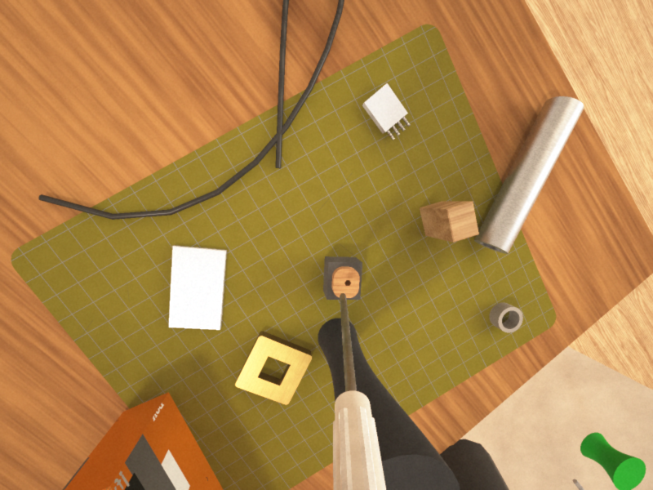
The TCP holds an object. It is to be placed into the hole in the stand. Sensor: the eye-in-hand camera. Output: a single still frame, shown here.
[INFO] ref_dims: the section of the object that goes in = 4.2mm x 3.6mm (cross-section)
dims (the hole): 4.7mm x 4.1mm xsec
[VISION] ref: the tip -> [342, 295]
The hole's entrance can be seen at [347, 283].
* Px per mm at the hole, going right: 1.4
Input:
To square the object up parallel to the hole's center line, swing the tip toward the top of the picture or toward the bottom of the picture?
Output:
Down
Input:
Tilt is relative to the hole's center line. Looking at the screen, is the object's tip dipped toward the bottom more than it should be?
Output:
No
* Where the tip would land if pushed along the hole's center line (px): [338, 288]
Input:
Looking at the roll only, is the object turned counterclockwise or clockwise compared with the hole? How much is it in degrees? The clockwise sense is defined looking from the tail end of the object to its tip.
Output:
Unclear from this view: somewhere between 13° clockwise and 27° counterclockwise. A closer look or another angle would help.
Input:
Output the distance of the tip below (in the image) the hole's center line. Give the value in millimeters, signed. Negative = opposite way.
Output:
3.2
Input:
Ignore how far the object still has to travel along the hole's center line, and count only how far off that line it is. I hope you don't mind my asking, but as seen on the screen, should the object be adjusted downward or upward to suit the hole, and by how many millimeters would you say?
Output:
Upward, 3.2 mm
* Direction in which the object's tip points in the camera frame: [0.02, -0.27, 0.96]
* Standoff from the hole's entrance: 16.7 mm
